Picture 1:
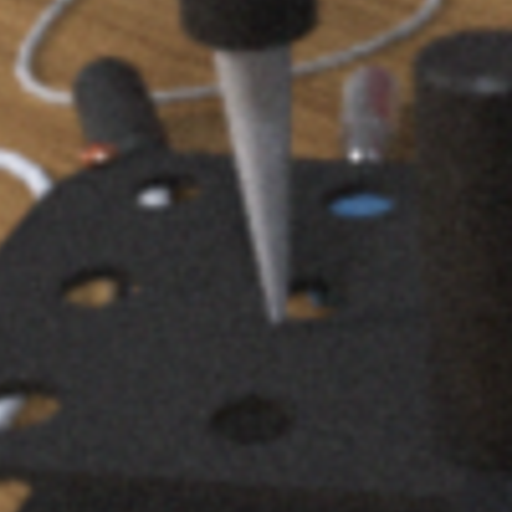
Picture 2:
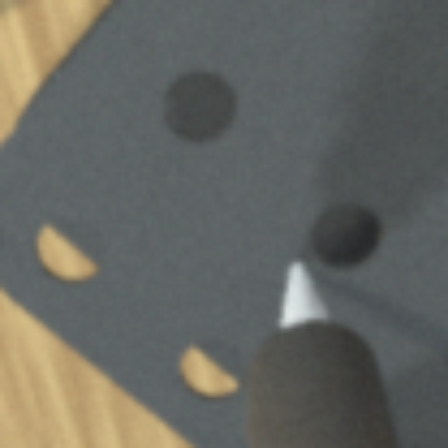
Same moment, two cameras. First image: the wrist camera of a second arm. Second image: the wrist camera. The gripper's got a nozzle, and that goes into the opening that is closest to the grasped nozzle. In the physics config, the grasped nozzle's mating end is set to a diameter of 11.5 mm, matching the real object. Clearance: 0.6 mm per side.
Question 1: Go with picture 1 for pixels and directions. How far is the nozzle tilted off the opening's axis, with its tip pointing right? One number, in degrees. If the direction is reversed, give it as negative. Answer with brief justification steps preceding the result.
Tip at [279, 317]
30 mm back along its center line: [262, 137]
If it were straight, that would be at [262, 137]
The difference has a component of 0.0 px left
At about 7.05 px/mm, that's 0.0 / 7.05 = 0.0 mm
Its tail end leans asin(0.0 / 30) = 0° that way
Answer: 0
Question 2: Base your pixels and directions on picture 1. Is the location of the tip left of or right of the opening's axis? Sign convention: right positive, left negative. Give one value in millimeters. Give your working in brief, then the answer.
Tip at [279, 317], opening at [313, 296]
Gap along the axis ≈ 1.7 mm
Pushed straight in, it lands at [280, 327]
Its miss has a component of 35.0 px left
Scale that way ≈ 6.51 px/mm
Offset = 35.0 / 6.51 = 5.4 mm
Answer: -5.4
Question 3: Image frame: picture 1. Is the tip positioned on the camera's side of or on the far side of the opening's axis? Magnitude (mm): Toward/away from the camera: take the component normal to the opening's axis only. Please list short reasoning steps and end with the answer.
Picture 1: tip at [279, 317], opening at [313, 296]
Picture 2: tip at [298, 269], opening at [347, 237]
Let g be the gap along the axis, d the offset away from picture 1's camera, and s the offset to the right in picture 1
s ≈ -5.4 mm
In picture 1 it looks -2.7 mm out along the axis: 0.87 g + 0.49 d + 0.01 s = -2.7
In picture 2 it looks 3.3 mm out along the axis: 0.32 g - 0.71 d + 0.62 s = 3.3
Solving: g = 1.8 mm, d = -8.6 mm
Answer: 8.6 mm to the camera's side
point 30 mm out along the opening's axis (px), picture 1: [298, 121]
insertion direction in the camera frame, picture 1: [0.01, 0.86, 0.50]
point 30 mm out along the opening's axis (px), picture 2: [362, 298]
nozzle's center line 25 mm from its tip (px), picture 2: [305, 322]
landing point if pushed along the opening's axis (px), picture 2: [297, 266]
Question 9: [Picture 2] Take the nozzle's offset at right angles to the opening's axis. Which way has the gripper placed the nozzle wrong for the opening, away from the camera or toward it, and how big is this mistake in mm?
Away from the camera, 3.5 mm.
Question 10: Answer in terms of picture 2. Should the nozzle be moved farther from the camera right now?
No
